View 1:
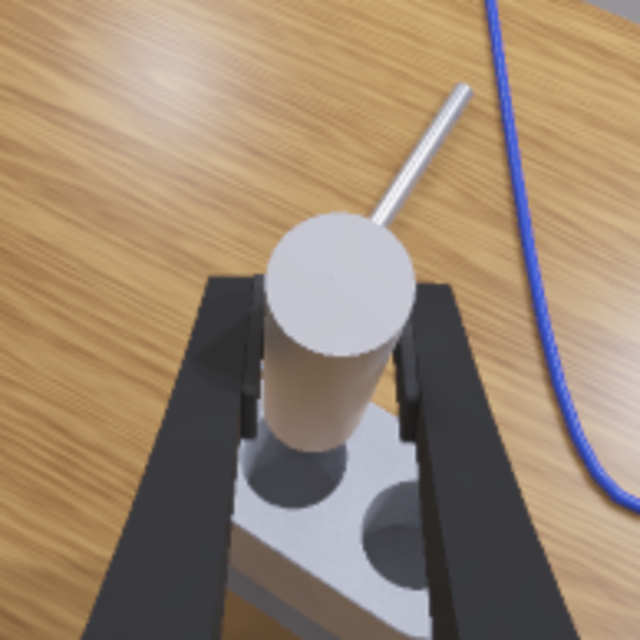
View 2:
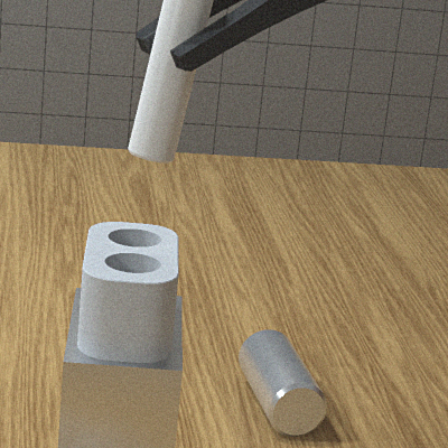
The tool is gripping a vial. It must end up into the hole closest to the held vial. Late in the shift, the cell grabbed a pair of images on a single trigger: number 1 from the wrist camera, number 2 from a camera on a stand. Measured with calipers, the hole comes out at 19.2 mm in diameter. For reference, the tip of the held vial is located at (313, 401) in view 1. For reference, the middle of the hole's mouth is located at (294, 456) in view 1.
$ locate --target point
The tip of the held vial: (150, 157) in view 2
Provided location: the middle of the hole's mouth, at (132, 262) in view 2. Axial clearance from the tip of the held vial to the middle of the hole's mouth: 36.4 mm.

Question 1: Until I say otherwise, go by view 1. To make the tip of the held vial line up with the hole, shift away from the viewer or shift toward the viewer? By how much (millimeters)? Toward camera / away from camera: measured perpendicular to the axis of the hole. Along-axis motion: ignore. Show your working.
View 1: tip at (313, 401), hole at (294, 456)
View 2: tip at (150, 157), hole at (132, 262)
Let g be the gap along the axis, d the offset away from view 1's camera, and s the offset to the right in view 1
s ≈ 2.3 mm
In view 1 it looks 8.3 mm out along the axis: 0.35 g + 0.94 d - 0.01 s = 8.3
In view 2 it looks 35.6 mm out along the axis: 0.94 g - 0.17 d + 0.31 s = 35.6
Solving: g = 36.3 mm, d = -4.7 mm
=> 4.7 mm away

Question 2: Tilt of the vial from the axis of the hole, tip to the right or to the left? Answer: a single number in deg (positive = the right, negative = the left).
-1

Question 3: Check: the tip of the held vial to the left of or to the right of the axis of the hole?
right

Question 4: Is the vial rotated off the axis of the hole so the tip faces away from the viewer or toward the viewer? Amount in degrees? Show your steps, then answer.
Tip at (313, 401)
50 mm back along its center line: (336, 304)
If it were straight, that would be at (333, 228)
The difference has a component of 72.2 px toward the viewer
At about 7.71 px/mm, that's 72.2 / 7.71 = 9.4 mm
Its top leans asin(9.4 / 50) = 11° that way, so its tip points away from the viewer
=> 11° away
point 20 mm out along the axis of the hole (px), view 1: (298, 413)
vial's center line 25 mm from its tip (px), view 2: (168, 83)
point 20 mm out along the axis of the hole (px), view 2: (137, 207)
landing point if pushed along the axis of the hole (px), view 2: (141, 259)
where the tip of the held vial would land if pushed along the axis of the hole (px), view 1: (304, 482)
